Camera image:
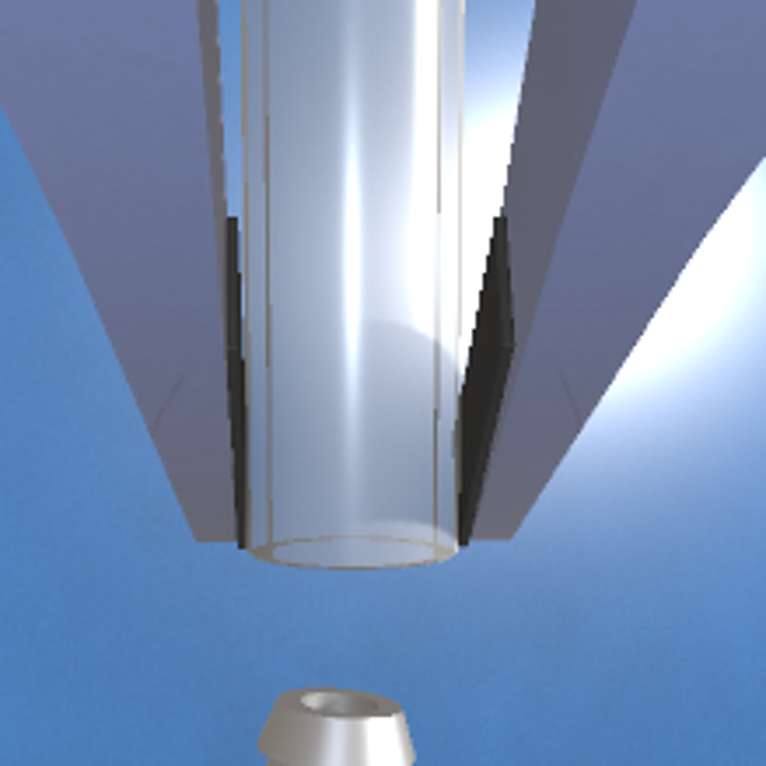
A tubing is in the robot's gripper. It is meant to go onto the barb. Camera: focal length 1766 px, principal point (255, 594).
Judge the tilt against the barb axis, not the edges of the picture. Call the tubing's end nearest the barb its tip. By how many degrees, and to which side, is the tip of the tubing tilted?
5° to the right

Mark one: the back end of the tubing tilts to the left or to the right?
left
